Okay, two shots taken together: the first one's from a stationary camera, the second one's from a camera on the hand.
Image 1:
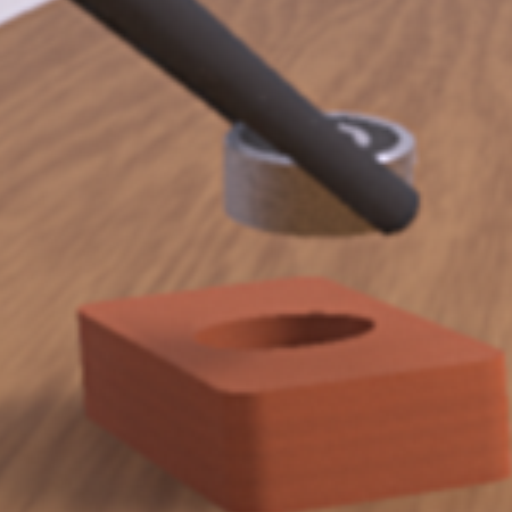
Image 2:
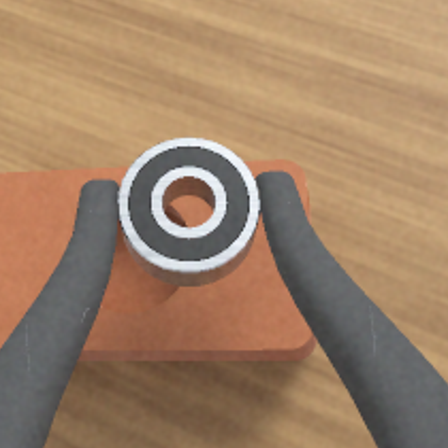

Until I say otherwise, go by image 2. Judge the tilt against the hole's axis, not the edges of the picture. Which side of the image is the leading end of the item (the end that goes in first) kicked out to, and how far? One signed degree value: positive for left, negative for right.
10°
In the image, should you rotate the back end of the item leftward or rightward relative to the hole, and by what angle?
Leftward, 10°
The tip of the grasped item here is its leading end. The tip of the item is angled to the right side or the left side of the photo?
It is angled to the left side.
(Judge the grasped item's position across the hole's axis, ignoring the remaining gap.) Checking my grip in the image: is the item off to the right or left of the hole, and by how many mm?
Right, 16.5 mm
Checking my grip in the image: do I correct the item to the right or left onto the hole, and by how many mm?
Left, 16.5 mm
